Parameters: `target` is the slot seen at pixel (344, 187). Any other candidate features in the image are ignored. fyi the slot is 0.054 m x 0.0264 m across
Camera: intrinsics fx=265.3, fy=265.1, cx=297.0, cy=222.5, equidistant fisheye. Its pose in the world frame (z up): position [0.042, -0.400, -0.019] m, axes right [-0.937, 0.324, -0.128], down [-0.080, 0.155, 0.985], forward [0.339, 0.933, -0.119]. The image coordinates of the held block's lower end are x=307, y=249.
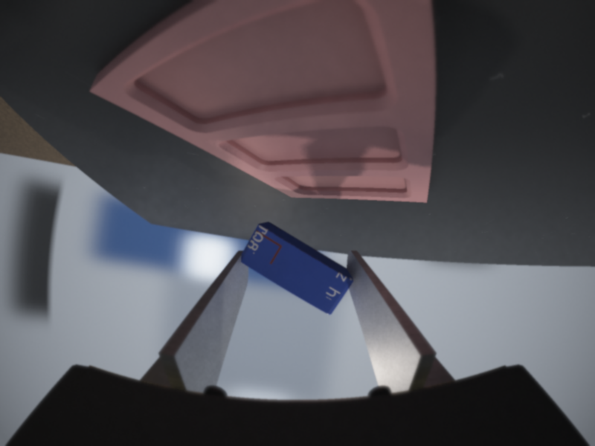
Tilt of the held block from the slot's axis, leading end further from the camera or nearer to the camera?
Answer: Nearer
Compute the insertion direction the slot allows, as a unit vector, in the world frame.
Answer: [0.00, 0.00, -1.00]
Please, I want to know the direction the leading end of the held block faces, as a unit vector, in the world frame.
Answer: [-0.44, -0.05, -0.90]
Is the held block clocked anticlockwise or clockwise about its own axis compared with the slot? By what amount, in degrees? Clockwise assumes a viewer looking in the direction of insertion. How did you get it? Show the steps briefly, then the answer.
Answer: Across its leading end, its midline runs from x=263, y=222 to x=351, y=275
Matched to the slot, that would run from x=271, y=223 to x=350, y=278
So it's rolled about 24° clockwise
Final answer: Clockwise, 24 degrees
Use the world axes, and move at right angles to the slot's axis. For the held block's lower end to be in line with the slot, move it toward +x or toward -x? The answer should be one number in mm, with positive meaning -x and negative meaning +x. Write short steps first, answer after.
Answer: Move to the right ≈ 13.7 mm, along [-0.97, 0.24, 0.00]
Move further from the camera ≈ -21.5 mm, along [0.24, 0.97, 0.00]
x: 13.7 × -0.97 + -21.5 × 0.24 = -18.4 mm
Final answer: 18.4
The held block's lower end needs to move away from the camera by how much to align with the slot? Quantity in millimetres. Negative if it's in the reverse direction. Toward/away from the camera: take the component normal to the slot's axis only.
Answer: -21.5
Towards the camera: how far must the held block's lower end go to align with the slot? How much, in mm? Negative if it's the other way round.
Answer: 21.5
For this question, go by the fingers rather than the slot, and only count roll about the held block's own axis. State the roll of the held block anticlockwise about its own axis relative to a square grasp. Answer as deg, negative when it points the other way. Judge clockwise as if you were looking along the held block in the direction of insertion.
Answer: 6
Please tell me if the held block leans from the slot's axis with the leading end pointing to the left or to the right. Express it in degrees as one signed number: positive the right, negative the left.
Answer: 24
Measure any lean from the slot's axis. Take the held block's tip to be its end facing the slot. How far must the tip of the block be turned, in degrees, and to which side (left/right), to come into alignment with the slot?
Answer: 24 degrees, left
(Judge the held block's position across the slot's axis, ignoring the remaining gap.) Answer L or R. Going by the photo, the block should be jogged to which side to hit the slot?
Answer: R
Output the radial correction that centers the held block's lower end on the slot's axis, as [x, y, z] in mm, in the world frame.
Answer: [-18.6, -17.5, 0.0]
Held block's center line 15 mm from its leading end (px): x=292, y=273
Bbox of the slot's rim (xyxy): [276, 178, 407, 197]
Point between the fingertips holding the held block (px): x=297, y=263
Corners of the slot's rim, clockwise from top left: x=276, y=178, x=404, y=178, x=407, y=197, x=301, y=193
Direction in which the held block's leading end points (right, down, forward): [0.51, -0.86, -0.09]
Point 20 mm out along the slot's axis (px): x=339, y=232
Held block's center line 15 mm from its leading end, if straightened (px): x=304, y=278
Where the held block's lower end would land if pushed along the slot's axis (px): x=314, y=195
